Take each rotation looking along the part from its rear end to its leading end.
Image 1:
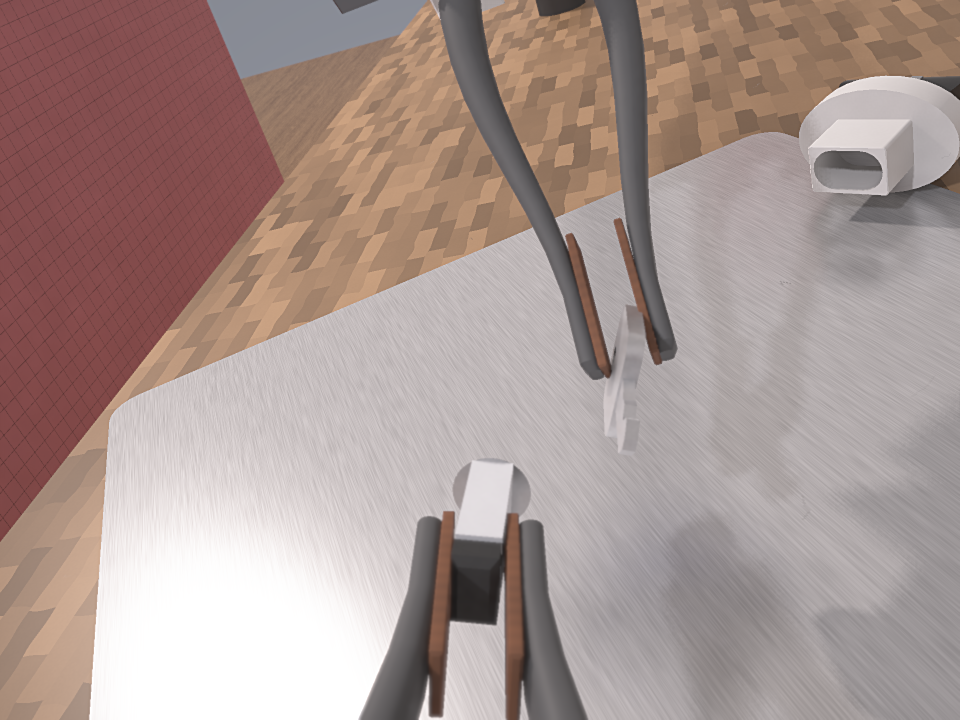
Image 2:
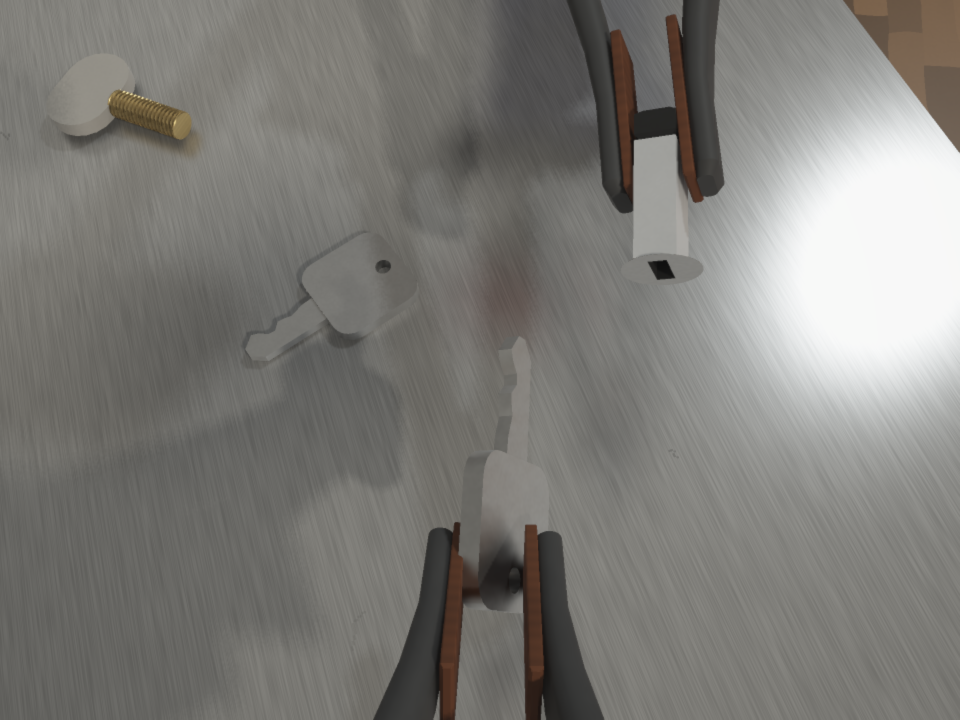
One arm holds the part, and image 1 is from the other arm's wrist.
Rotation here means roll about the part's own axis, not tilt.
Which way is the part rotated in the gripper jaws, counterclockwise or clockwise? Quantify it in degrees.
Counterclockwise, 28 degrees
